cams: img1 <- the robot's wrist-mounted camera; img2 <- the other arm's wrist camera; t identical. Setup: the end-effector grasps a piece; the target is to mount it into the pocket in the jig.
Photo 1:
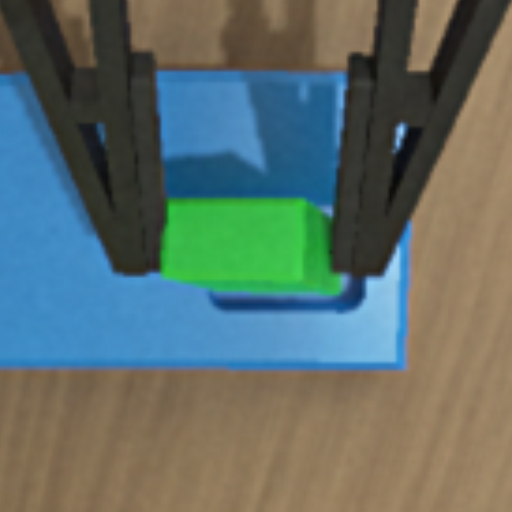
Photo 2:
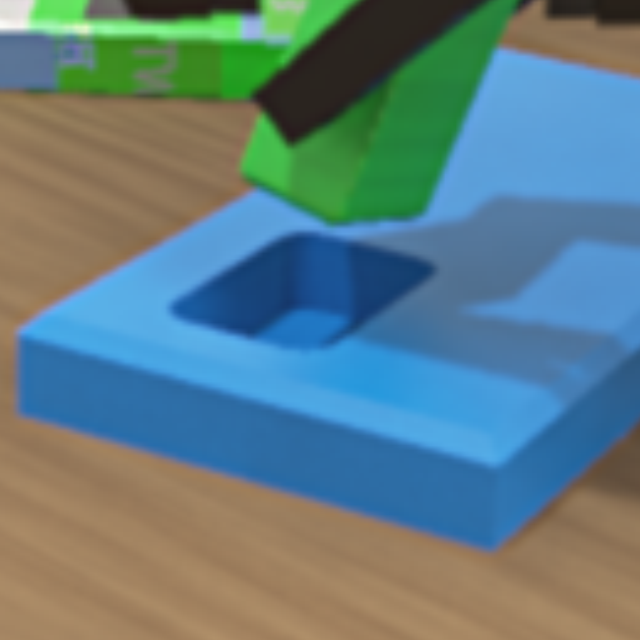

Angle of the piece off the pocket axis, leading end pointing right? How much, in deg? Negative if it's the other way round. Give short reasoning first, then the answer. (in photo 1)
Leading end at (280, 257)
20 mm back along its center line: (234, 239)
If it were straight, that would be at (285, 283)
The difference has a component of 50.9 px left
At about 9.06 px/mm, that's 50.9 / 9.06 = 5.6 mm
Its rear end leans asin(5.6 / 20) = 16° that way, so its leading end points right
Answer: 16

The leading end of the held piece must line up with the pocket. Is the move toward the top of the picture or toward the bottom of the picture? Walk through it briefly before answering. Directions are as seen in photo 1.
Leading end at (280, 257), pocket at (287, 260)
Gap along the axis ≈ 7.1 mm
Pushed straight in, it lands at (279, 249)
Its miss has a component of 10.5 px toward the top of the picture
Scale that way ≈ 7.44 px/mm
Offset = 10.5 / 7.44 = 1.4 mm
Answer: down

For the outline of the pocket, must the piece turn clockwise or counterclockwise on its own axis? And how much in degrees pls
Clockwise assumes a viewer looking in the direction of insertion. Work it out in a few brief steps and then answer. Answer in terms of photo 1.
Across its leading end, its midline runs from (279, 288) to (282, 226)
Matched to the pocket, that would run from (279, 288) to (282, 226)
So it's rolled about 0°
Answer: 0°

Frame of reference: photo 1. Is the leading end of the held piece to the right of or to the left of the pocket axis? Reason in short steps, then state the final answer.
Leading end at (280, 257), pocket at (287, 260)
Gap along the axis ≈ 7.1 mm
Pushed straight in, it lands at (279, 249)
Its miss has a component of 7.6 px left
Scale that way ≈ 7.54 px/mm
Offset = 7.6 / 7.54 = 1.0 mm
Answer: left

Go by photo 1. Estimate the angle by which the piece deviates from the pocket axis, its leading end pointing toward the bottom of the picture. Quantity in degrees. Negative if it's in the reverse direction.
14

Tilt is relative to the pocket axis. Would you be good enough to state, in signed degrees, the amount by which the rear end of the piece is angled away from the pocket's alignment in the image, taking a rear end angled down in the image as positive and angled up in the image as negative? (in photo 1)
-14°
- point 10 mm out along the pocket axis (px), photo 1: (289, 272)
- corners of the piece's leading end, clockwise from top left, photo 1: (225, 226), (340, 227), (337, 290), (222, 287)
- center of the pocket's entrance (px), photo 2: (305, 288)
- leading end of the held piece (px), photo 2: (331, 202)
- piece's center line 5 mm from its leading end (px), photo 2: (355, 142)
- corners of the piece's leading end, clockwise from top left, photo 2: (243, 181), (331, 177), (414, 221), (330, 228)
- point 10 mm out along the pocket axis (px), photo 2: (309, 167)
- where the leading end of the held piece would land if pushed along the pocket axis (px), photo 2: (327, 288)
